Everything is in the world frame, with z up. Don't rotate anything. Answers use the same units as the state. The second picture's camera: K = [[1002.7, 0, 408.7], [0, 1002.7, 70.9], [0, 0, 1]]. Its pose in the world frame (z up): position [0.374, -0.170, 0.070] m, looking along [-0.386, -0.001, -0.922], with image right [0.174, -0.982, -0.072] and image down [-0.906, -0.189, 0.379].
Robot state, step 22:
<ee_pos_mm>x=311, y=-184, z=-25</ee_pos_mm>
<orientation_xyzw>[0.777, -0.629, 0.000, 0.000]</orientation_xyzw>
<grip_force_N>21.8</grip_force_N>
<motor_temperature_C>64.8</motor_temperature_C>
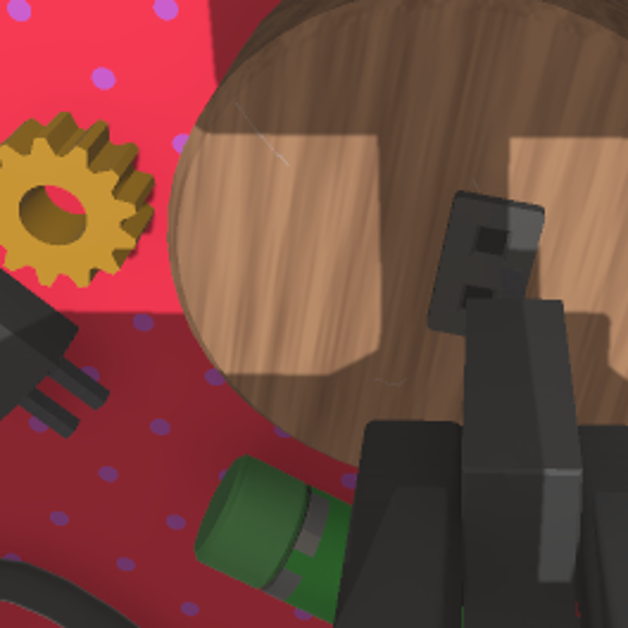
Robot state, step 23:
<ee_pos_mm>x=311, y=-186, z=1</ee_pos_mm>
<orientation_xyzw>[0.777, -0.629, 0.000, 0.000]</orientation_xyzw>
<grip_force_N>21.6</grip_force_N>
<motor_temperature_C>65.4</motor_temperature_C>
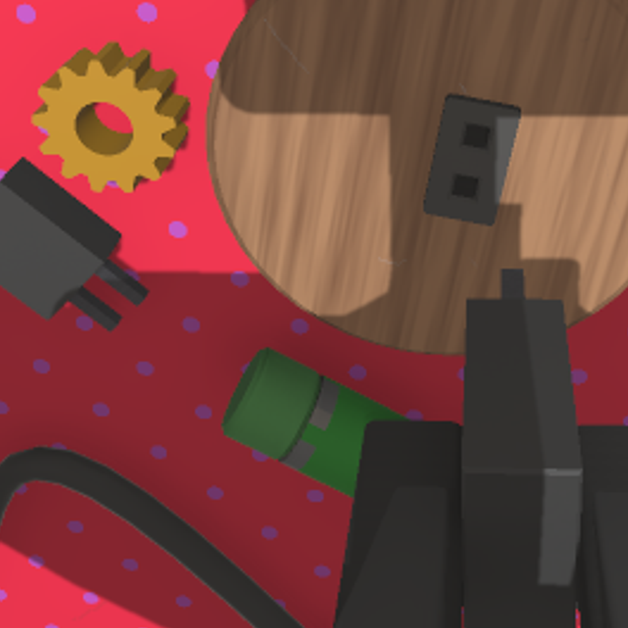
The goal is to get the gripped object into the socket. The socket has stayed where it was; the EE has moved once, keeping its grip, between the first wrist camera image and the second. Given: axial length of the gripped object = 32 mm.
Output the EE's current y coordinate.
-186 mm
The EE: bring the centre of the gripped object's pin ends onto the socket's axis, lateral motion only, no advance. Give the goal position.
x=310, y=-181, z=1
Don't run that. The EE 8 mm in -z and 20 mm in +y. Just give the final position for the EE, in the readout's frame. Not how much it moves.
x=311, y=-166, z=-7
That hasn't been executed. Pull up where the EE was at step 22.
x=311, y=-184, z=-25
